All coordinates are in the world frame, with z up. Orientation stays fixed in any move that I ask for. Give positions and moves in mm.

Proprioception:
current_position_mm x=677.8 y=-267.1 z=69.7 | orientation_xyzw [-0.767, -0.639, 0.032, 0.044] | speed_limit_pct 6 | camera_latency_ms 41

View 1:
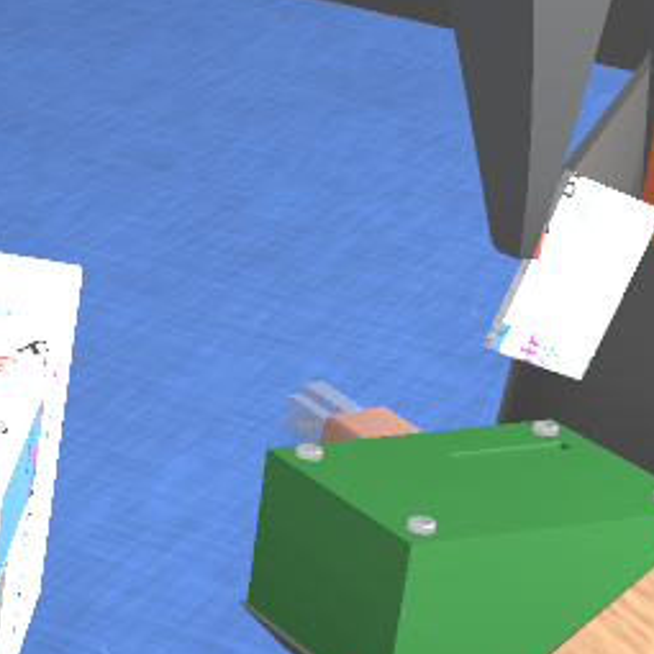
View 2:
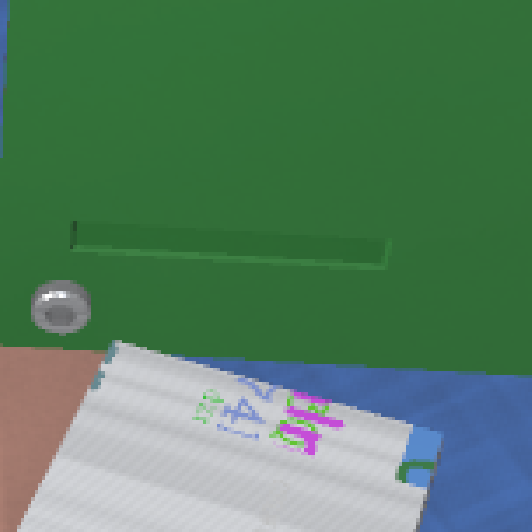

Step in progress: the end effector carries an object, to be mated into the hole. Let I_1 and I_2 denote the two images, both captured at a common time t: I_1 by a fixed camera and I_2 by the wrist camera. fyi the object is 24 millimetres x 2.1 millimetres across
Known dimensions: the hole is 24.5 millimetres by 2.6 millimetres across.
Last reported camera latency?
41 ms

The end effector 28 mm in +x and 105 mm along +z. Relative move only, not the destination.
x=28.0 y=0.0 z=105.0
